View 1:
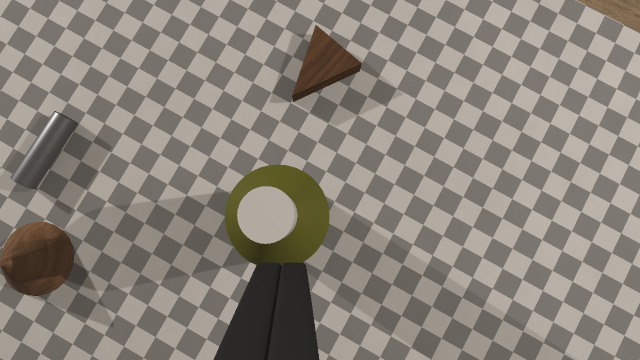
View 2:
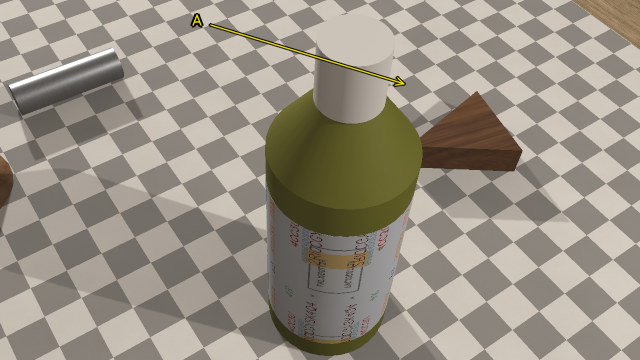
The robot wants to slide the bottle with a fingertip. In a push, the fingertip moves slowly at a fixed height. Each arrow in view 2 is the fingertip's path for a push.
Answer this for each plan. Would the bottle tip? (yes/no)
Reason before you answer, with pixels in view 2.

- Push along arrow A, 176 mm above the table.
Center of mass: (335, 222)
Path: (210, 24) to (403, 83)
The push is 176 mm up, and the edge of the base is 33 mm past the center of mass.
Tipping takes table friction over about 0.2, and most tables have more.
Answer: yes
